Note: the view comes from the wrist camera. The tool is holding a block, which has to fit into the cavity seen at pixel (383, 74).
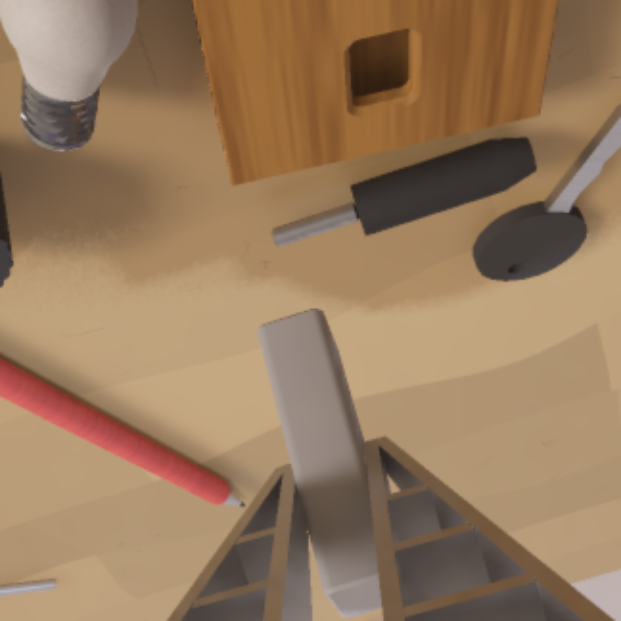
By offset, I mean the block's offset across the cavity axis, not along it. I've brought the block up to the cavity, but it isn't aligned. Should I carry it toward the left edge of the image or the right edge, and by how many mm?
The right edge, 24.1 mm

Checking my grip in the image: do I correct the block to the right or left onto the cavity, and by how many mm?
Right, 24.1 mm

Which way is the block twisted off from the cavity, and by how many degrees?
Counterclockwise, 8°
